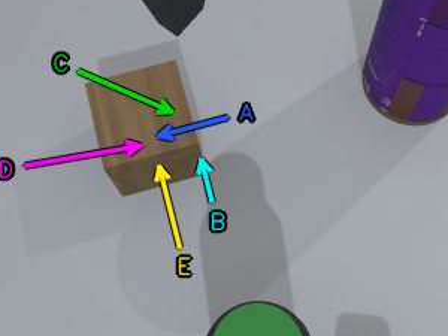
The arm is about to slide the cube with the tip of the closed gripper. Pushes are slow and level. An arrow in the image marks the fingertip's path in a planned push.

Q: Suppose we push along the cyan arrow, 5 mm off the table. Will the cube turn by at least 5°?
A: Yes.
